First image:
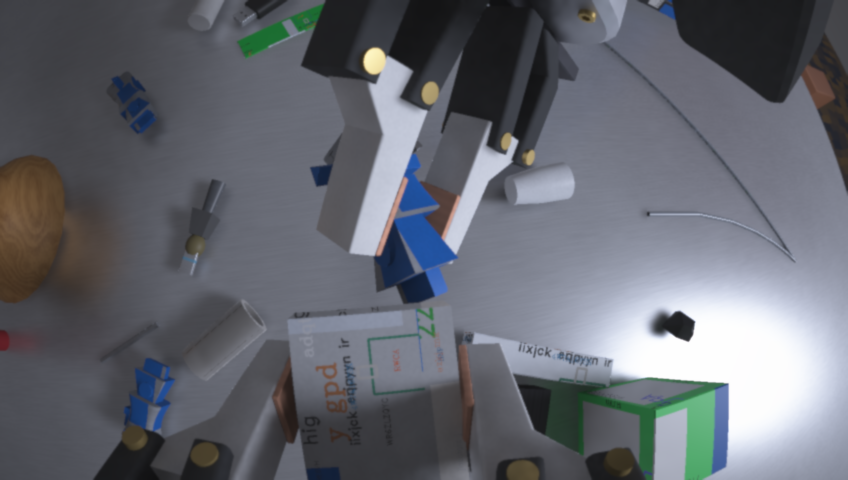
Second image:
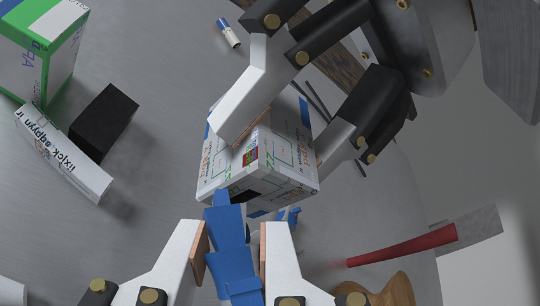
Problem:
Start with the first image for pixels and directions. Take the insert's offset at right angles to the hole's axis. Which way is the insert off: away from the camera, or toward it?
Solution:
away
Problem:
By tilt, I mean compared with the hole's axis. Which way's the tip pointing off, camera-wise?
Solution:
Away from the camera.
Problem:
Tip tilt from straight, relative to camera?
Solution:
3.0° away from the camera.
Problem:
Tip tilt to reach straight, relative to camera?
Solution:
3.0° toward the camera.
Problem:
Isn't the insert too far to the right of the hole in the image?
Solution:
Yes
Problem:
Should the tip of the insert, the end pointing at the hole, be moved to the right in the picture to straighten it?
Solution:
No
